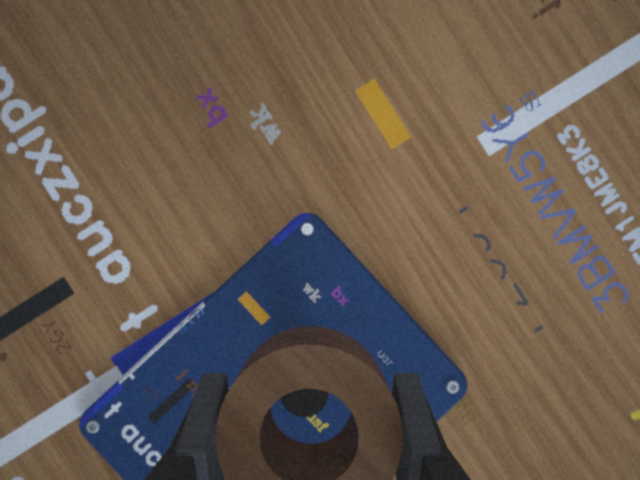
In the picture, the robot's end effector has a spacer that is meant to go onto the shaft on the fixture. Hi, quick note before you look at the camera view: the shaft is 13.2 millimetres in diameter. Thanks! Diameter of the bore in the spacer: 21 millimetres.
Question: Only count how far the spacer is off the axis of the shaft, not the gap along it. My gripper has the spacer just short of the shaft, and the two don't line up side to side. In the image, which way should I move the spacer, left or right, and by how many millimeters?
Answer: Left, 2.1 mm
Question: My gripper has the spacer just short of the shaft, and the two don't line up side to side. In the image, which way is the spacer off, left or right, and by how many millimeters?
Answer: Right, 2.1 mm
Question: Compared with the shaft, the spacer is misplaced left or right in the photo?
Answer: Right
